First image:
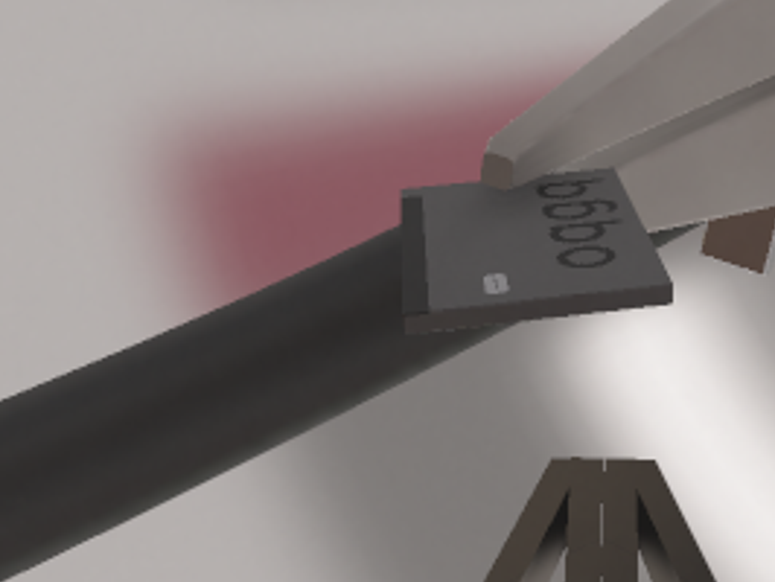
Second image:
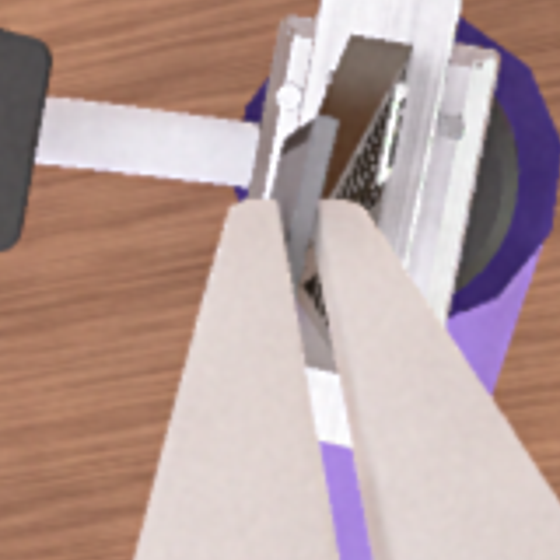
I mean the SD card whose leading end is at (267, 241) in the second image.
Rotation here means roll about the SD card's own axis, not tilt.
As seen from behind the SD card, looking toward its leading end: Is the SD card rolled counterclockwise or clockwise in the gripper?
clockwise
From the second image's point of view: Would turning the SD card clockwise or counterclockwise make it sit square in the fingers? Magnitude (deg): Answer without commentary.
13.7 degrees counterclockwise
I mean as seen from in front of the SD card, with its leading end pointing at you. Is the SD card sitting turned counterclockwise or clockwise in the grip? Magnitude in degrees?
13.7 degrees counterclockwise
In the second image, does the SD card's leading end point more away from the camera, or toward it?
away
